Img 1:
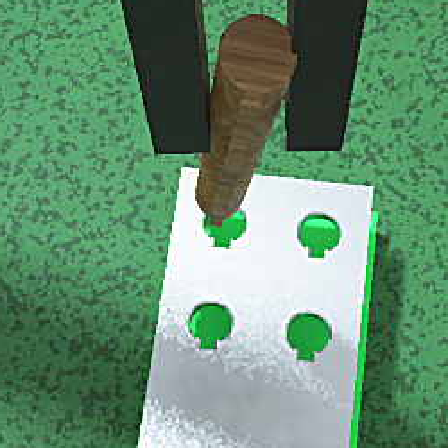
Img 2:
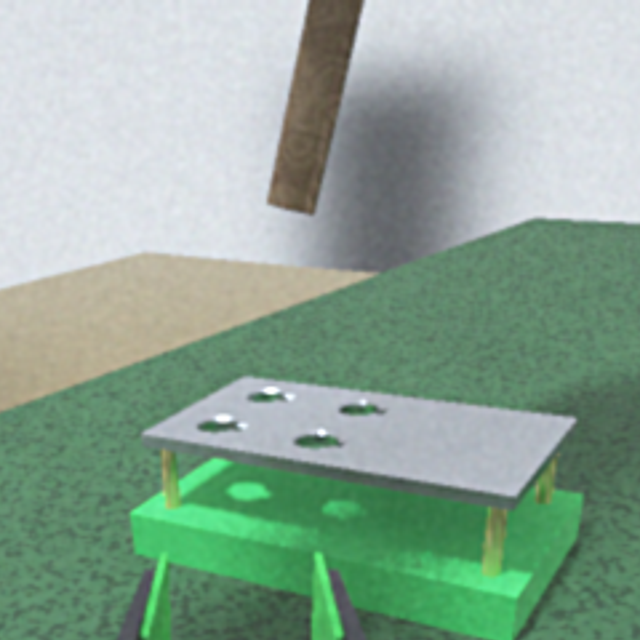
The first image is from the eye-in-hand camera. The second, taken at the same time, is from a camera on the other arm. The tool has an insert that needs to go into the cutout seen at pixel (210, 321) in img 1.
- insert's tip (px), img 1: [219, 195]
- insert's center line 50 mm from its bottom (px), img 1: [239, 121]
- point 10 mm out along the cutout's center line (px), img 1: [208, 310]
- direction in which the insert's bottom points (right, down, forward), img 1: [-0.11, 0.03, 0.99]
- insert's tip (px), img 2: [287, 208]
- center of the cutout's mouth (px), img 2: [316, 439]
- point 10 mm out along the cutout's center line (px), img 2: [316, 406]
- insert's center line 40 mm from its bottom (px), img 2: [325, 35]
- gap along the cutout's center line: 62 mm
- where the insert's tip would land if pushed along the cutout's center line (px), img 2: [292, 430]
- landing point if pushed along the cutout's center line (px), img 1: [228, 292]
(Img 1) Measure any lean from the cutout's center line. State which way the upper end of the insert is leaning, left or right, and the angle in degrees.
Right, 5.2 degrees
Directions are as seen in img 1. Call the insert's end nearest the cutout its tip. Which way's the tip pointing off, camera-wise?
Away from the camera.
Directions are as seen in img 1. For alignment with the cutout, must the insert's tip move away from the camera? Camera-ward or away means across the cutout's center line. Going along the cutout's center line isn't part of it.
no
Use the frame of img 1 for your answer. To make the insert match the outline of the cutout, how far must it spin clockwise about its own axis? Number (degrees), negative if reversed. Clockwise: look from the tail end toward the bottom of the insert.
-0.4
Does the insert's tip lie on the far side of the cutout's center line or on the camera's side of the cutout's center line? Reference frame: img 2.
far side
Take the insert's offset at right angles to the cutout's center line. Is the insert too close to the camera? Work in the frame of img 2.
No.
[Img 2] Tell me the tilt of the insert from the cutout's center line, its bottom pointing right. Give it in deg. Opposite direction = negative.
-14.9
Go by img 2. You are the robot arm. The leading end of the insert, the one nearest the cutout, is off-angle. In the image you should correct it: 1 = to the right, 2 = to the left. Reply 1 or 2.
1
